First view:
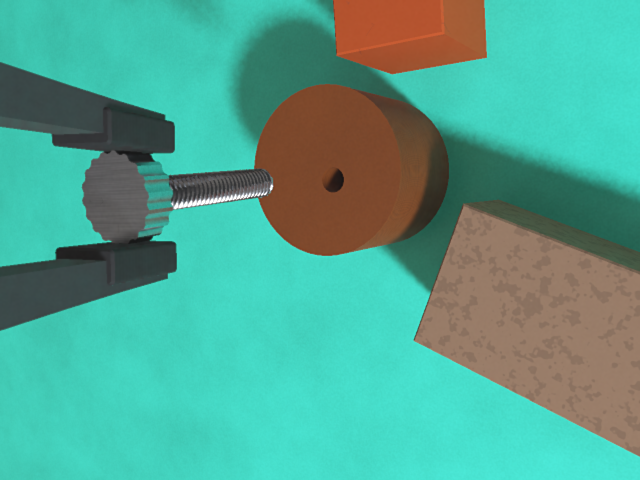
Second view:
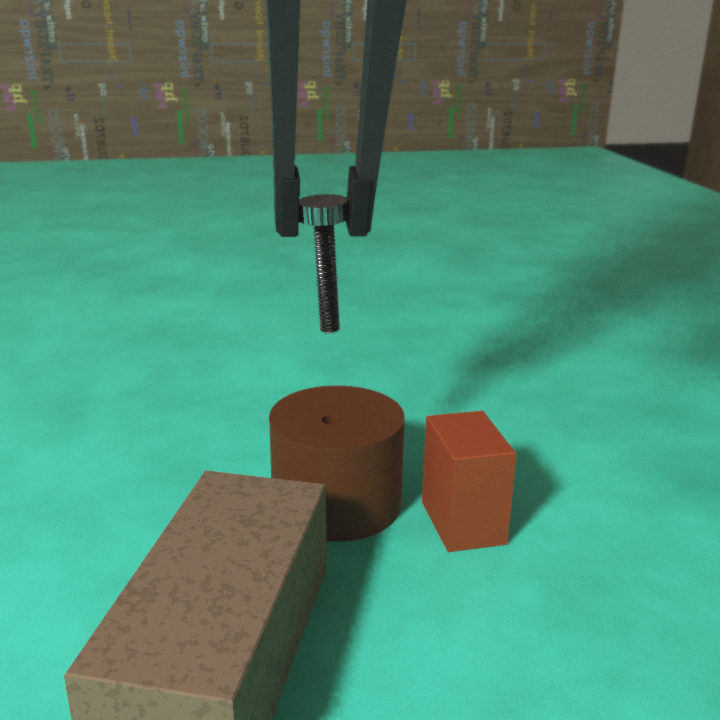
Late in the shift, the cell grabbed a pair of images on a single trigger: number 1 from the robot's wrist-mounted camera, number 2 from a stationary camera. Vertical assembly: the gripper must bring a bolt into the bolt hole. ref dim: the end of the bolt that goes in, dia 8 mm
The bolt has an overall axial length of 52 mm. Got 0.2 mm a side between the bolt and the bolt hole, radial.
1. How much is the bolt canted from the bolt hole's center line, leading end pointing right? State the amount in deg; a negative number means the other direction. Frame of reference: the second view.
3
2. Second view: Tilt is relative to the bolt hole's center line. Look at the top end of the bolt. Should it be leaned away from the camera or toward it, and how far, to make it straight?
Away from the camera, 2 degrees
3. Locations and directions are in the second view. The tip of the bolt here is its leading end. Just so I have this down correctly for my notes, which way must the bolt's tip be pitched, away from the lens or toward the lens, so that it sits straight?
Toward
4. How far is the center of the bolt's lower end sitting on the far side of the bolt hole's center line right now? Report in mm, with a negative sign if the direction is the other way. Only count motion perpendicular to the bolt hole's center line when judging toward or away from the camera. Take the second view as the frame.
-1.0
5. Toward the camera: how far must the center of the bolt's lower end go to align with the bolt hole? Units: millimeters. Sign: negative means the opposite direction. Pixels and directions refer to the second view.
-1.0
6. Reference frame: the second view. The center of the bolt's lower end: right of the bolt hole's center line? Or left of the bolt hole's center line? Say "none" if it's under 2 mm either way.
none
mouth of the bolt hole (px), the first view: (332, 179)
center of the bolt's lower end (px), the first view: (261, 182)
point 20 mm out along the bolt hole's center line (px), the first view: (299, 180)
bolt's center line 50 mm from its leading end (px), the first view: (120, 197)
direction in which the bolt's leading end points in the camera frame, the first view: [0.49, -0.15, 0.86]
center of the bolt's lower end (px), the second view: (330, 329)
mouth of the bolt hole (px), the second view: (331, 419)
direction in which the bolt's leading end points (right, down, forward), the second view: [0.04, 0.90, 0.44]
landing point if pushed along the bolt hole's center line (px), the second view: (330, 420)
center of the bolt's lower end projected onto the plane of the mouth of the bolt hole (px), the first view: (335, 181)
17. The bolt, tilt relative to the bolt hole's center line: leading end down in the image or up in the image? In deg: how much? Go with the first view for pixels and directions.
up, 3 deg
